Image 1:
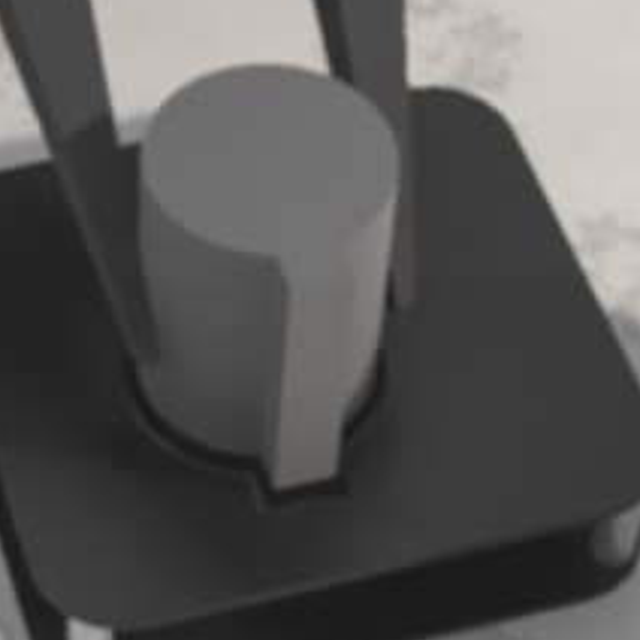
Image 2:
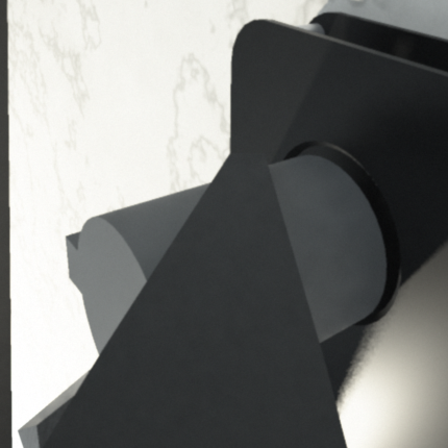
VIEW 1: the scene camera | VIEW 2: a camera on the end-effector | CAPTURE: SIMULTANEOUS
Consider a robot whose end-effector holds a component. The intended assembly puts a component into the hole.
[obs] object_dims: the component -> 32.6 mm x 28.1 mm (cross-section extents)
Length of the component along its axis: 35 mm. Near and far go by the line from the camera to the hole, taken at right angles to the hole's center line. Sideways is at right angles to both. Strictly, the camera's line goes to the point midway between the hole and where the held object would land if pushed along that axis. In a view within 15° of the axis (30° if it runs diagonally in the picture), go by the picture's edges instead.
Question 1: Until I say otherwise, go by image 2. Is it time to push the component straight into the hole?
Yes. It's lined up and straight, so slide it straight in.
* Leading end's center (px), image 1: (256, 358)
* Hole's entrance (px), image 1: (253, 368)
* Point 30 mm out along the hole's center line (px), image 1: (265, 198)
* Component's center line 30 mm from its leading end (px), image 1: (267, 187)
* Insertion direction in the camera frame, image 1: [-0.03, 0.66, 0.75]
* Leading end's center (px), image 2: (323, 237)
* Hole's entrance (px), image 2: (330, 233)
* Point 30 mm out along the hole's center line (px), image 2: (165, 301)
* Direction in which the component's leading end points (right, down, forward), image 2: [0.75, -0.18, 0.64]
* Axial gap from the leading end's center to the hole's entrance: 1.6 mm
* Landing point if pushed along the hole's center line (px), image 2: (330, 235)
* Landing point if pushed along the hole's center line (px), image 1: (255, 366)
